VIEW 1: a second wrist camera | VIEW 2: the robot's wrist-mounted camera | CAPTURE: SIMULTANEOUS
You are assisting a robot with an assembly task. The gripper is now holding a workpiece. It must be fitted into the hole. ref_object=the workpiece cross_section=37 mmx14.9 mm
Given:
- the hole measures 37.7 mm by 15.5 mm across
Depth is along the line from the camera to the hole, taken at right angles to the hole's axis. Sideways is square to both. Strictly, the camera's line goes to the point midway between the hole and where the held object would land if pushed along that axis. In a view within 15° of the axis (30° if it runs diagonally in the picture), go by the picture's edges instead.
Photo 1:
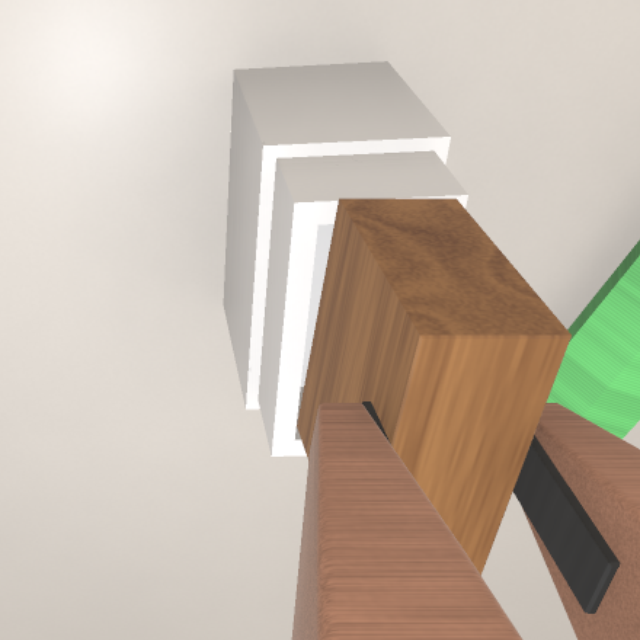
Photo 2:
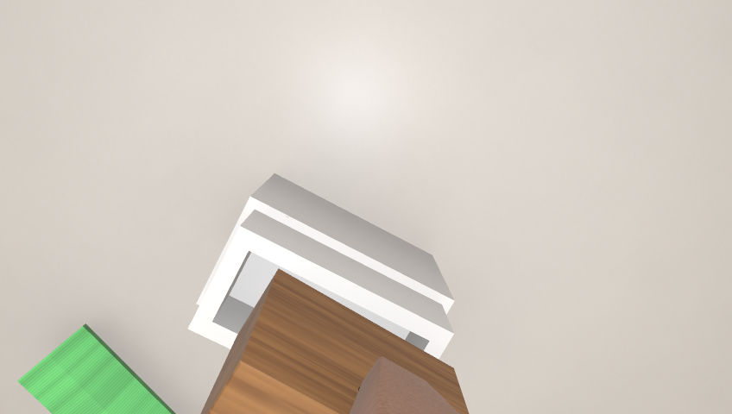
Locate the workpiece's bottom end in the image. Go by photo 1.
(369, 320)

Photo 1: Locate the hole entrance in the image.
(359, 339)

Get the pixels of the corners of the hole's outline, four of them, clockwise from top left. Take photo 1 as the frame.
(318, 224), (437, 219), (395, 436), (294, 439)

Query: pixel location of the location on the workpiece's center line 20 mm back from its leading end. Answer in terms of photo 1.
(415, 409)

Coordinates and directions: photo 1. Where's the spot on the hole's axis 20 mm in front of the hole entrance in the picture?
(397, 428)

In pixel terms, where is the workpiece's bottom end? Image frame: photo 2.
(346, 351)

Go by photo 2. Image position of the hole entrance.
(321, 331)

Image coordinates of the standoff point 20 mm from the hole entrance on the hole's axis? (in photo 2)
(313, 388)

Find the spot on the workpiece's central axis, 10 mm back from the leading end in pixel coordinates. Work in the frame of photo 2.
(345, 381)

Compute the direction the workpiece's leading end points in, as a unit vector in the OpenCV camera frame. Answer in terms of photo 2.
[-0.02, -0.23, 0.97]

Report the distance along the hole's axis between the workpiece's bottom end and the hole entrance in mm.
3.2 mm

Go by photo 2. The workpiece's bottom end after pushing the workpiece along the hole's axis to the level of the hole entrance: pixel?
(347, 343)

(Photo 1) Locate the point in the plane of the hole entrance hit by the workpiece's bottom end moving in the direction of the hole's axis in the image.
(363, 308)

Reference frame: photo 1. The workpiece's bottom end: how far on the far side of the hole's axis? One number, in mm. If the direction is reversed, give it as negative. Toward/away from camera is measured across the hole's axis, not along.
-4.8

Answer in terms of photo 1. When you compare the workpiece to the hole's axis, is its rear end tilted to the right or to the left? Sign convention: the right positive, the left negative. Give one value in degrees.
1.9

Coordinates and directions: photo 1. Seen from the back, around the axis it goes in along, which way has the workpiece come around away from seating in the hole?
Clockwise

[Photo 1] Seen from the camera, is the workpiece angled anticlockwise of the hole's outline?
No
